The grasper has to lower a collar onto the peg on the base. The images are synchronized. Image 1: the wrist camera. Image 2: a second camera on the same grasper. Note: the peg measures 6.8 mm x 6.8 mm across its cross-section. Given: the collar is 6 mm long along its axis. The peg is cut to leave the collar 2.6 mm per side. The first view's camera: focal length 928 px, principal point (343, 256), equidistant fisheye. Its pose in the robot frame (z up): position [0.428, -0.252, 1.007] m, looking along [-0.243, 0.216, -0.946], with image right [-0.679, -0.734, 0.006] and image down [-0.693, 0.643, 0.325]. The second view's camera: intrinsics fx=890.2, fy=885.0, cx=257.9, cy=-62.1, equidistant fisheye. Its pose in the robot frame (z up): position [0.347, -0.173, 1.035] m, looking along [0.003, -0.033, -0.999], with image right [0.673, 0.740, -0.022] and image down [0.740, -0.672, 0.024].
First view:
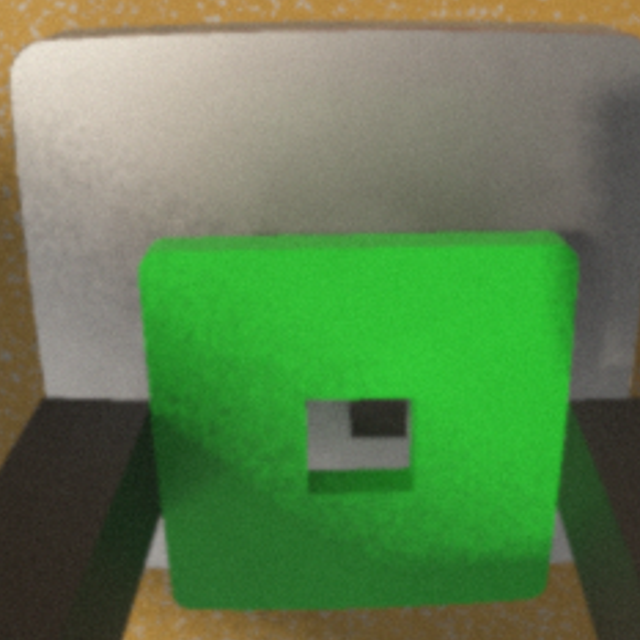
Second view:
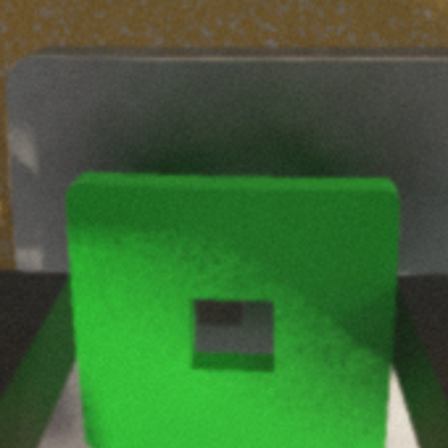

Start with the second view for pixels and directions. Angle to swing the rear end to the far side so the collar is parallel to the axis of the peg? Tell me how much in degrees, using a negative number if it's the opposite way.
-2

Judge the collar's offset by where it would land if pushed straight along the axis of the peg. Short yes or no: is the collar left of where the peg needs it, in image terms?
No

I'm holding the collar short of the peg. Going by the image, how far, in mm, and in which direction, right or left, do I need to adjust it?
2 mm, left

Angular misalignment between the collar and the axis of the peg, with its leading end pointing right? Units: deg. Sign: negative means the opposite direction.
1

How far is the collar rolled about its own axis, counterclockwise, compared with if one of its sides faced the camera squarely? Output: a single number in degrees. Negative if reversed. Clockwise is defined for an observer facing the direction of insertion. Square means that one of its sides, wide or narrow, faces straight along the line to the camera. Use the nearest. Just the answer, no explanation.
8
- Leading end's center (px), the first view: (358, 424)
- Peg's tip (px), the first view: (378, 413)
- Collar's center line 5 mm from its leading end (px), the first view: (360, 445)
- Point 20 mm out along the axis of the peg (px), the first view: (386, 507)
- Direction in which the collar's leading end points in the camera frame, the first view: [-0.03, -0.30, 0.95]
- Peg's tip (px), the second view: (219, 306)
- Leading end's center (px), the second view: (234, 318)
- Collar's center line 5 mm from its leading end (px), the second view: (232, 334)
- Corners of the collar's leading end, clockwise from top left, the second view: (74, 170), (396, 176), (382, 441), (93, 432)
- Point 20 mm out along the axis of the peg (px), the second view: (210, 368)
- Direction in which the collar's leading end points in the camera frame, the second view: [0.05, -0.05, 1.00]
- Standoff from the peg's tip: 3 mm
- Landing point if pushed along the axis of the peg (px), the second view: (235, 309)
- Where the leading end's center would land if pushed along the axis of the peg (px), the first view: (358, 410)

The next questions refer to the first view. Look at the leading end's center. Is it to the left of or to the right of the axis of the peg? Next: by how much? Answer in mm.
Left, 2 mm

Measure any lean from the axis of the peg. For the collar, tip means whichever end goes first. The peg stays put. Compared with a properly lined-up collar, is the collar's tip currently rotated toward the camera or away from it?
The tip is rotated 2° away from the camera.

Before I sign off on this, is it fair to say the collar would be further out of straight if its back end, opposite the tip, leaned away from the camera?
No
